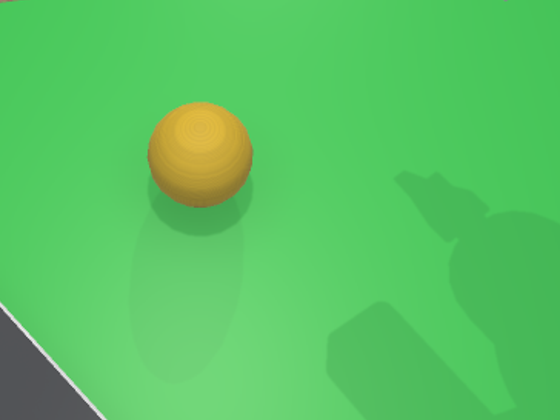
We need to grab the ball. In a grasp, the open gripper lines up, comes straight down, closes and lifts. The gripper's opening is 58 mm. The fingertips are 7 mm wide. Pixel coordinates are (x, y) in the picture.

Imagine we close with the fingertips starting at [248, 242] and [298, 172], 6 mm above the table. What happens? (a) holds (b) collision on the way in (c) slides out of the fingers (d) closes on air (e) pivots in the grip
d
